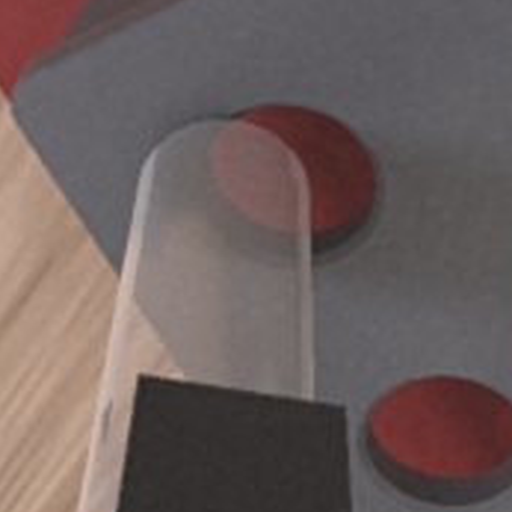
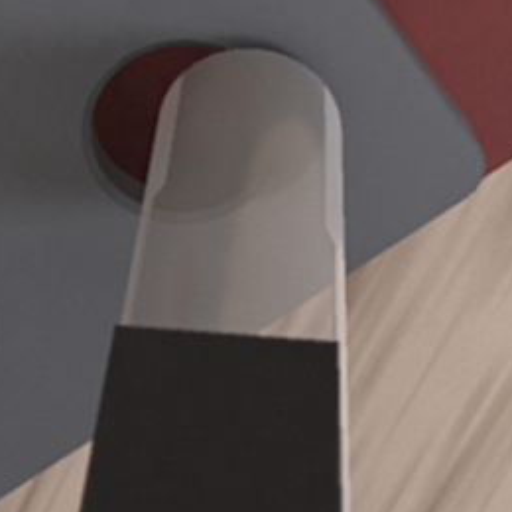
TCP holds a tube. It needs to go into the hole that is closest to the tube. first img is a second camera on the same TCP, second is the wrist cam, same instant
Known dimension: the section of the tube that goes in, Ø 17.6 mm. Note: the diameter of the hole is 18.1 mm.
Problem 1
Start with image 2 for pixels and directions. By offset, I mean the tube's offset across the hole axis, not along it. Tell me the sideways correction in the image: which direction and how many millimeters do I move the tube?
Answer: Left, 7 mm

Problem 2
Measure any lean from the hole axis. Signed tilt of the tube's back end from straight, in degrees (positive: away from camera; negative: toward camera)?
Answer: +3°

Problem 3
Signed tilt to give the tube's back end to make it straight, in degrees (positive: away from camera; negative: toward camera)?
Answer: -3°

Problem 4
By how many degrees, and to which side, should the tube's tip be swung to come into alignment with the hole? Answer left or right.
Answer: 6 degrees, left

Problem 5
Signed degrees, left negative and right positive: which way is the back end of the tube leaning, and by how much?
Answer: -6°

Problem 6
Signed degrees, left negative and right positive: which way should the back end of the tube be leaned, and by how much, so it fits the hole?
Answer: +6°
